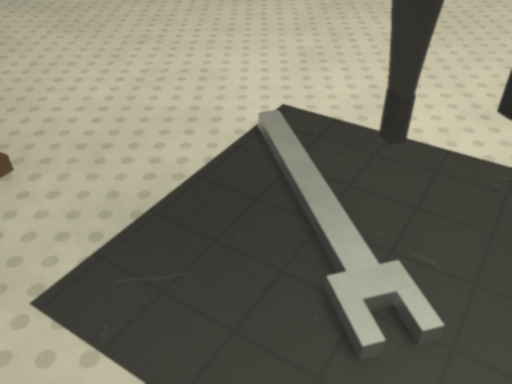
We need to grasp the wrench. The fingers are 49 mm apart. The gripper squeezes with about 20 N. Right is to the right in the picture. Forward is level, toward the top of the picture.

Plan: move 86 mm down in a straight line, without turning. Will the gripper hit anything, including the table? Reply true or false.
false
